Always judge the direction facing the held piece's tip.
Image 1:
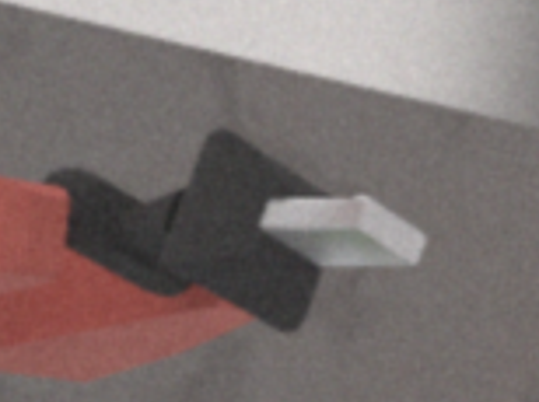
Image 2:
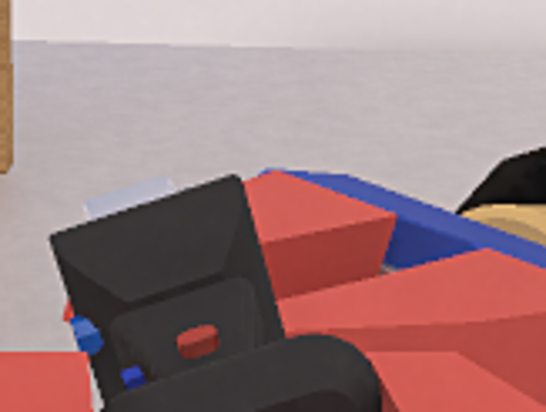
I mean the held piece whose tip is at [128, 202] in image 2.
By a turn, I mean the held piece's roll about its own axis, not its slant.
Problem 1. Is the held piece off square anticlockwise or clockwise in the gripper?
Clockwise
